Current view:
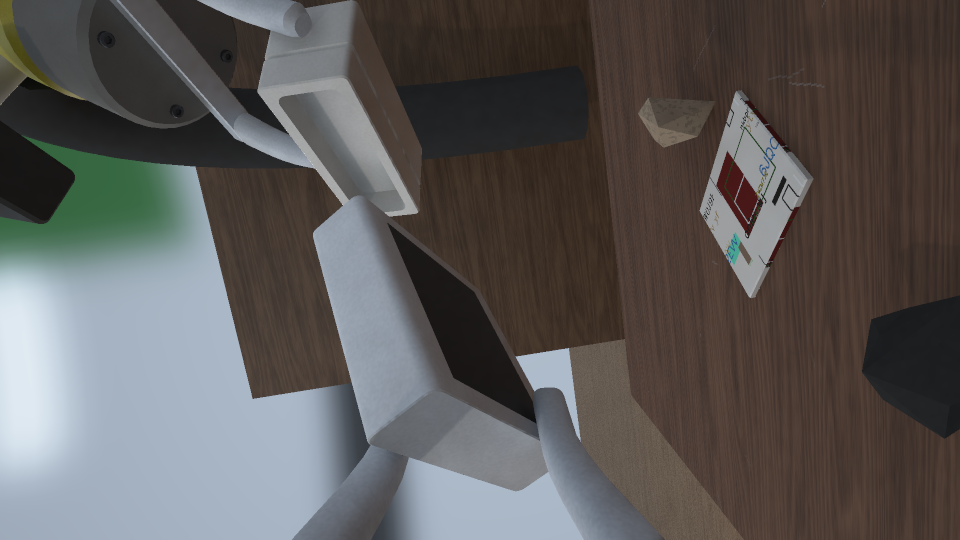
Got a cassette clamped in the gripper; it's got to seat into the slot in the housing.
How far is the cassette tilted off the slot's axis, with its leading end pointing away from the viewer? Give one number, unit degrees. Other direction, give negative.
+24
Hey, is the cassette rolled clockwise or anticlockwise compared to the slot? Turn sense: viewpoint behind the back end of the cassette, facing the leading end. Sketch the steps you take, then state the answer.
Across its leading end, its midline runs from [384, 285] to [429, 248]
Matched to the slot, that would run from [378, 280] to [433, 254]
So it's rolled about 20° anticlockwise
So: Anticlockwise
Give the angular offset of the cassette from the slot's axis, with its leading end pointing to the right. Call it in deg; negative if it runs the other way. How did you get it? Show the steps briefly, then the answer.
Leading end at [406, 267]
50 mm back along its center line: [472, 421]
If it were straight, that would be at [396, 462]
The difference has a component of 64.0 px to the right
At about 4.53 px/mm, that's 64.0 / 4.53 = 14.1 mm
Its back end leans asin(14.1 / 50) = 16° that way, so its leading end points to the left
So: -16
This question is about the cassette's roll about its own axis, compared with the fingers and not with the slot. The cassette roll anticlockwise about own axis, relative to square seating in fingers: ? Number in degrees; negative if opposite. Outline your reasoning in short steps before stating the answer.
Across its leading end, its midline runs from [384, 285] to [429, 248]
Square in the fingers, that would run from [377, 274] to [434, 259]
So it's rolled about 34° anticlockwise
So: +34
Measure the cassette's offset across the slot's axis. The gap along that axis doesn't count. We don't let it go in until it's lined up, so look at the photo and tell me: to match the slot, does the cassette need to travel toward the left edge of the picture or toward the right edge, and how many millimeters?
Toward the left edge, 17.5 mm
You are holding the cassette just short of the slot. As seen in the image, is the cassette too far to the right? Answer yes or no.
Yes
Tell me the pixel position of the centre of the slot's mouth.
[351, 162]
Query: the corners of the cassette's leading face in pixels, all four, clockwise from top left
[308, 235], [358, 191], [482, 292], [442, 323]
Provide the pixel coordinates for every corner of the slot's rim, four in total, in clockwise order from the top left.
[274, 97], [339, 88], [407, 209], [359, 215]
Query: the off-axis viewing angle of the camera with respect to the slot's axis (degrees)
54 degrees
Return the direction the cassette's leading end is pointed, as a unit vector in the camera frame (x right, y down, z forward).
[-0.37, -0.65, 0.67]
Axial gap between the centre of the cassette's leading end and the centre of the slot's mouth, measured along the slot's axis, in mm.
32.6 mm
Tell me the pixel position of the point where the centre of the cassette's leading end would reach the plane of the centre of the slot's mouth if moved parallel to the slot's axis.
[411, 168]
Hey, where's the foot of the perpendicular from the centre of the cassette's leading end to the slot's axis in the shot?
[339, 262]
